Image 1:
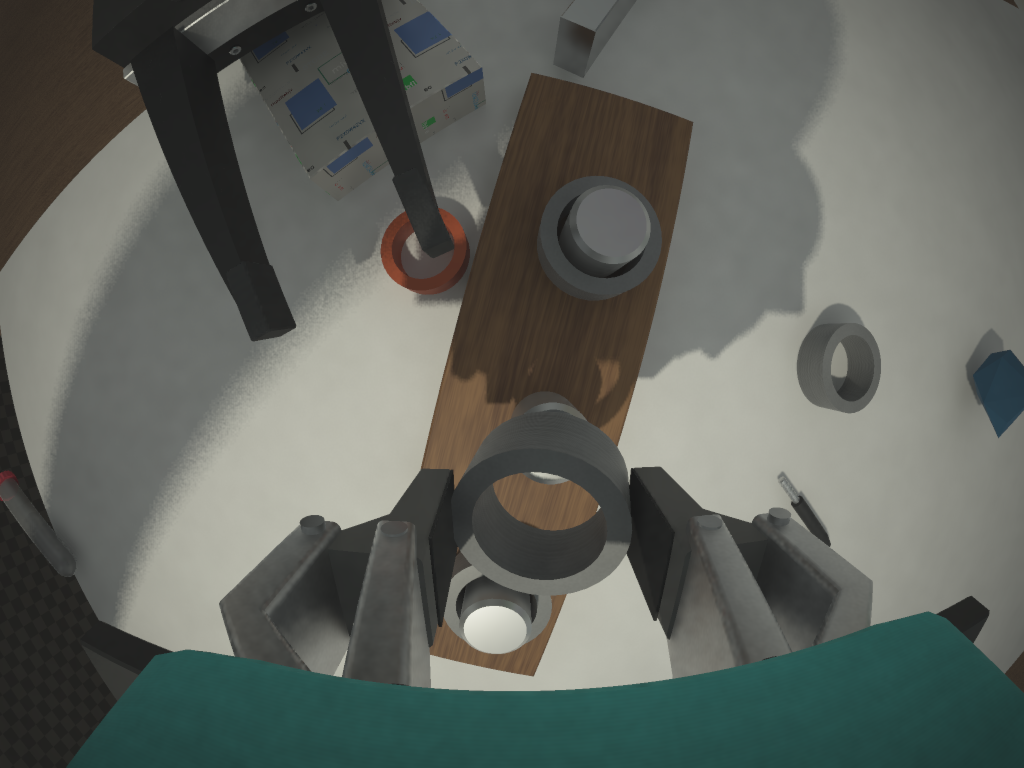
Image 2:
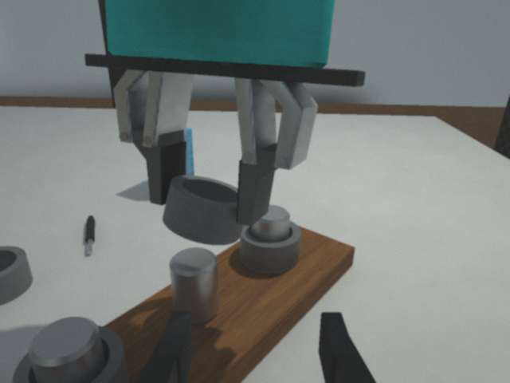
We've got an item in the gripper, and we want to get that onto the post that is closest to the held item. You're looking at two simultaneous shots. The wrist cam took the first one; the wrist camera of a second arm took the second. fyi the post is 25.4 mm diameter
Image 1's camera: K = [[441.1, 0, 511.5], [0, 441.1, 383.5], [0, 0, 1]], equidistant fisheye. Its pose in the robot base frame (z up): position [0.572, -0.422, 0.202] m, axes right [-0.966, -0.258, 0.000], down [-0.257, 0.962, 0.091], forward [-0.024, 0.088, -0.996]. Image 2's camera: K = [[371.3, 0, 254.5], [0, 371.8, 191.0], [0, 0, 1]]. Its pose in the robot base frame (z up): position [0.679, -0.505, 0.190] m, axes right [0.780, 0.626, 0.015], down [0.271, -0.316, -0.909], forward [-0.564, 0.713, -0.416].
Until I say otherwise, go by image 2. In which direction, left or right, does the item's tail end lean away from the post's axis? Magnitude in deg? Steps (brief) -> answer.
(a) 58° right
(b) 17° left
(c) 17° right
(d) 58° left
Leading end at (202, 226)
20 mm back along its center line: (211, 190)
If it were straight, that would be at (200, 191)
The difference has a component of 11.4 px right
At about 2.0 px/mm, that's 11.4 / 2.0 = 5.7 mm
Its tail end leans asin(5.7 / 20) = 17° that way, so its leading end points left
=> c
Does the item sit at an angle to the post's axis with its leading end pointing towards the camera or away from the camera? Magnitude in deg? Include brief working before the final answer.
Leading end at (202, 226)
20 mm back along its center line: (211, 190)
If it were straight, that would be at (200, 191)
The difference has a component of 1.4 px away from the camera
At about 0.82 px/mm, that's 1.4 / 0.82 = 1.7 mm
Its tail end leans asin(1.7 / 20) = 5° that way, so its leading end points towards the camera
=> Towards, 5°
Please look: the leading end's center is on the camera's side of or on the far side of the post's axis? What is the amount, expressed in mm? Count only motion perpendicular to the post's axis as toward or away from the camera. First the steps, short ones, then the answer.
Image 2: leading end at (202, 226), post at (193, 258)
Image 1: leading end at (549, 484), post at (552, 445)
Let g be the gap along the axis, d the offset away from image 2's camera, and s the offset to the right in image 2
s ≈ 5.4 mm
In image 2 it looks 16.3 mm out along the axis: 0.82 g + 0.57 d - 0.01 s = 16.3
In image 1 it looks 9.1 mm out along the axis: 0.25 g + 0.95 d + 0.2 s = 9.1
Solving: g = 17.2 mm, d = 3.9 mm
=> Far side, 3.9 mm
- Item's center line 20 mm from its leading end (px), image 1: (538, 530)
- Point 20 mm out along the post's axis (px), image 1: (559, 463)
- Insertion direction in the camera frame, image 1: [0.00, -0.09, 1.00]
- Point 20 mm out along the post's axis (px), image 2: (191, 225)
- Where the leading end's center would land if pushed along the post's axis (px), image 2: (203, 253)
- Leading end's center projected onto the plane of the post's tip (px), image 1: (544, 466)
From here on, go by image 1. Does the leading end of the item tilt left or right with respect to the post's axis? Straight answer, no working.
Right
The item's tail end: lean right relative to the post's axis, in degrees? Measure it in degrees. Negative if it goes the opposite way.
-15
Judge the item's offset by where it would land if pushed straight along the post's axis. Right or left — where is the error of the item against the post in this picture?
Left
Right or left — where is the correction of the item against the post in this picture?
Right
